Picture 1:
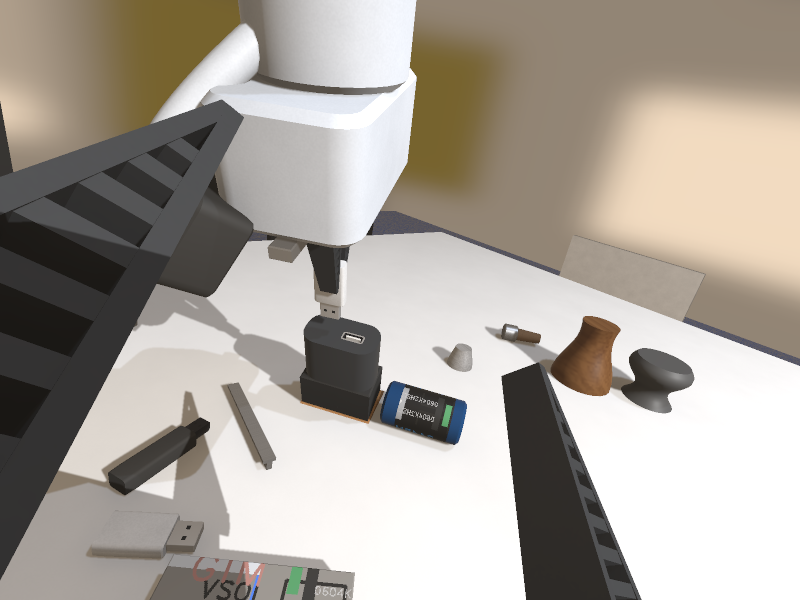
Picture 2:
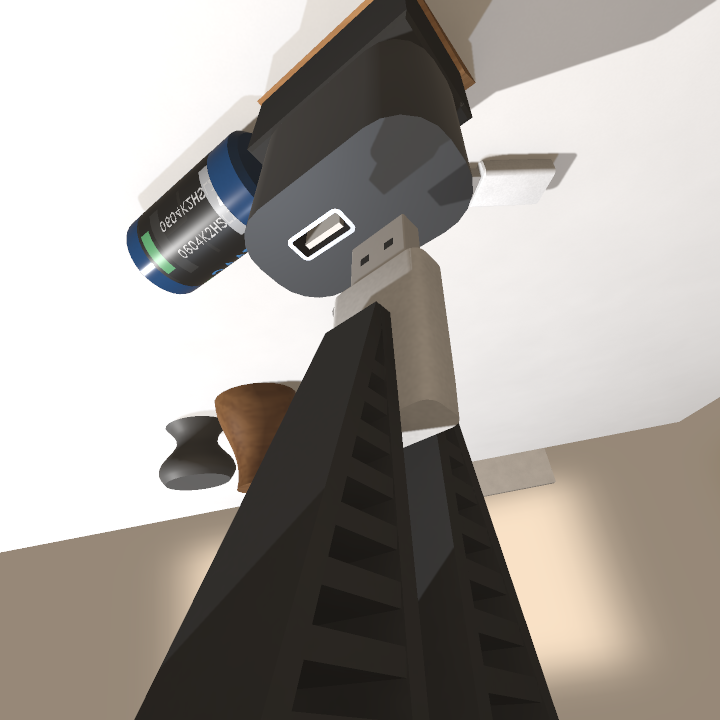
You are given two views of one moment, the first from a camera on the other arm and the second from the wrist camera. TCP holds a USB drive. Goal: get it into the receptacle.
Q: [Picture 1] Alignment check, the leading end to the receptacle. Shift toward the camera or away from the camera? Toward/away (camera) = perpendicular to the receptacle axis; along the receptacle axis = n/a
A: toward
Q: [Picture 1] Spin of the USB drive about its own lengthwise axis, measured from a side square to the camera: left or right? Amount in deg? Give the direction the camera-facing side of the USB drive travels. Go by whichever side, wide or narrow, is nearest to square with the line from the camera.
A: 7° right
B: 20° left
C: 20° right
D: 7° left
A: B
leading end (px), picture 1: (330, 315)
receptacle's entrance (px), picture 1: (353, 337)
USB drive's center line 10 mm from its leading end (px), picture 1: (330, 303)
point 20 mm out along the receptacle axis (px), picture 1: (353, 314)
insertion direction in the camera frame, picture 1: [-0.10, 0.77, 0.63]
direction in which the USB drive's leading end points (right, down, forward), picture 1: [-0.10, 0.77, 0.63]
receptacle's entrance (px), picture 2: (321, 235)
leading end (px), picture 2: (384, 239)
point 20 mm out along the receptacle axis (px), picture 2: (313, 302)
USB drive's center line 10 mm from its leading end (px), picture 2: (385, 276)
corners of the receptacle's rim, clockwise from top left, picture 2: (291, 242), (335, 211), (351, 228), (307, 257)
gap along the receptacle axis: 12.5 mm
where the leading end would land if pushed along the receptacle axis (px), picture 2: (383, 200)
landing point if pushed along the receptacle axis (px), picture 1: (331, 330)
